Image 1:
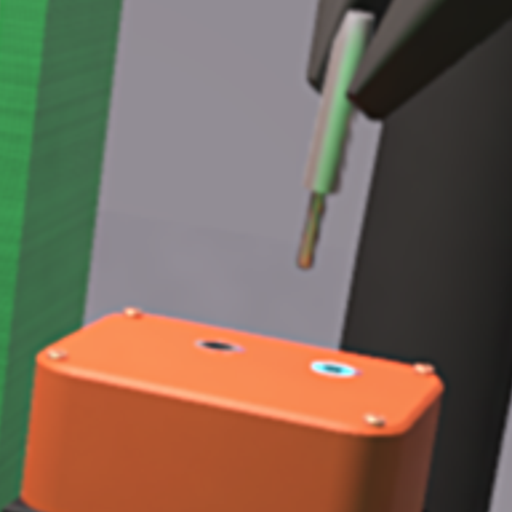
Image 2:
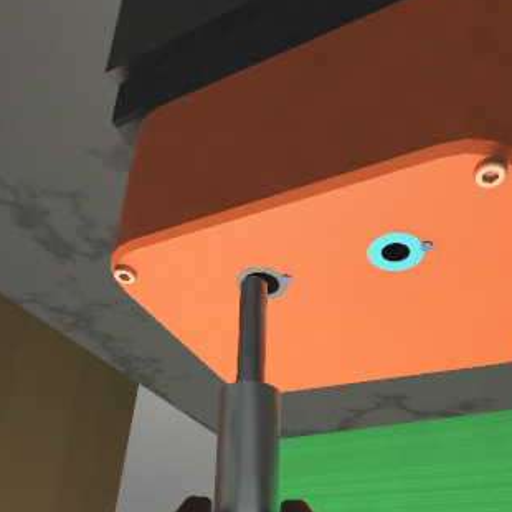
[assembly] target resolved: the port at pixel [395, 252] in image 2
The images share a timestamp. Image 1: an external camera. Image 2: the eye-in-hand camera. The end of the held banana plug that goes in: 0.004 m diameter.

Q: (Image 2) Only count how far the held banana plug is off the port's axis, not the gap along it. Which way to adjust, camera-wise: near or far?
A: Far.
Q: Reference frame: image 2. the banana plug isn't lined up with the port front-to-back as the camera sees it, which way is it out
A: forward, toward the camera
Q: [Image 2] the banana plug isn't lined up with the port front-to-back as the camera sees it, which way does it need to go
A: back, away from the camera
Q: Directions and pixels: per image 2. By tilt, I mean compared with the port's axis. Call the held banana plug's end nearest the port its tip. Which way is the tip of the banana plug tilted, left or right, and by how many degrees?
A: Left, 5 degrees
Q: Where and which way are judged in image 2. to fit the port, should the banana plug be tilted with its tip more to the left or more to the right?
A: right
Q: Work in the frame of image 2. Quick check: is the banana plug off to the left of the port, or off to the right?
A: It's off to the left.
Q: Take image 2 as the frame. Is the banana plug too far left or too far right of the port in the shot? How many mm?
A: Left, 21.4 mm
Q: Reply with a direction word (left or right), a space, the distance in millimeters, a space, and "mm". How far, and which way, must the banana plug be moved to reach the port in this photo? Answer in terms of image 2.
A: right 21.4 mm
